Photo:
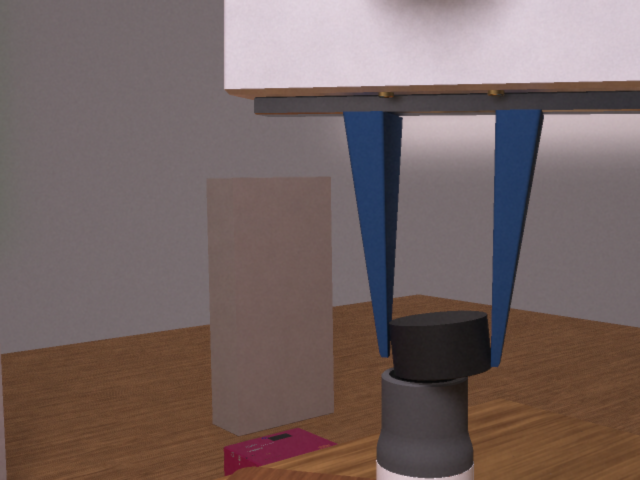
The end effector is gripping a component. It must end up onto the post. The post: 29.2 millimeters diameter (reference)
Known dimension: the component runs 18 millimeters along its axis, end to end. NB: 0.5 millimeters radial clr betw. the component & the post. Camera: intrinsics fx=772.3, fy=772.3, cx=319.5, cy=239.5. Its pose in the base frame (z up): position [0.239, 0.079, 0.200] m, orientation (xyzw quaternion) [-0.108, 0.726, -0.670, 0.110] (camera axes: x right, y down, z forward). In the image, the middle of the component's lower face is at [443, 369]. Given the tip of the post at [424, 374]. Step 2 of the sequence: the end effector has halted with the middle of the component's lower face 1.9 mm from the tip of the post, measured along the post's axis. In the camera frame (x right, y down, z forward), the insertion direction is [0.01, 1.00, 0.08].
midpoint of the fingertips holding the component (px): [439, 361]
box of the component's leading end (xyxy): [394, 359, 492, 380]
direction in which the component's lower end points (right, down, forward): [0.11, 0.99, 0.02]
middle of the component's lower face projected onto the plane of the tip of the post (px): [443, 375]
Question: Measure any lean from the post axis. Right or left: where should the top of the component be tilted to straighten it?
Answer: right
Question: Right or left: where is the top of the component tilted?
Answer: left
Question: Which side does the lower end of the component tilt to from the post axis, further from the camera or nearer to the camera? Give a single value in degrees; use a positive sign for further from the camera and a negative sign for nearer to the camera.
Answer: -3
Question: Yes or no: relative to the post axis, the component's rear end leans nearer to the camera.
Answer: no
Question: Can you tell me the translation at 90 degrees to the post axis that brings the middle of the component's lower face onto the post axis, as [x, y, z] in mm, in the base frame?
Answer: [6.4, 0.0, 0.0]
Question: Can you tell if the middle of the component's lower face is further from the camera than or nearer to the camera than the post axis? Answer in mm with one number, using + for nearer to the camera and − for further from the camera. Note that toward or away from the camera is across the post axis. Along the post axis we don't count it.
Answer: +1.0
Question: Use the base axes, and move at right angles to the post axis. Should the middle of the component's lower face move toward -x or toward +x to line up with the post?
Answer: +x
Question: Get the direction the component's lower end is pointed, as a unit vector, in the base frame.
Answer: [-0.11, 0.03, -0.99]
